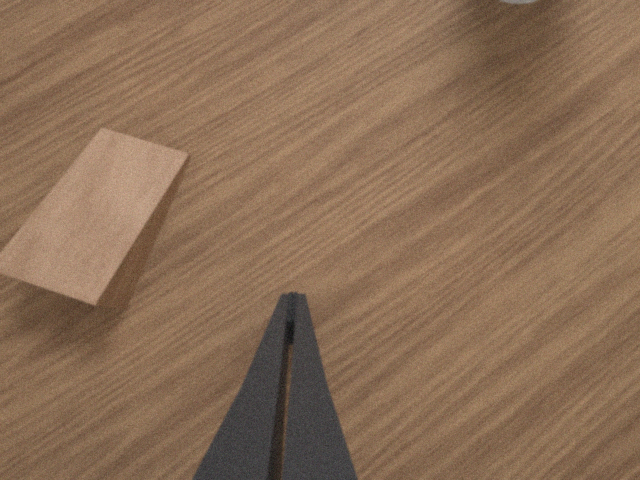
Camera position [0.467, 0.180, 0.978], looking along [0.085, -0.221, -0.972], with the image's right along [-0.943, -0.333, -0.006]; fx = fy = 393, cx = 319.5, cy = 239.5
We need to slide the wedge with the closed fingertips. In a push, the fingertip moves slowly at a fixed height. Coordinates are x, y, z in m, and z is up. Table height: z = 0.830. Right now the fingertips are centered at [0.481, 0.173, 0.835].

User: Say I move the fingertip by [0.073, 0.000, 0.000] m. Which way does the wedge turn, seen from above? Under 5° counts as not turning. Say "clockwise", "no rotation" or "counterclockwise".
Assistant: no rotation
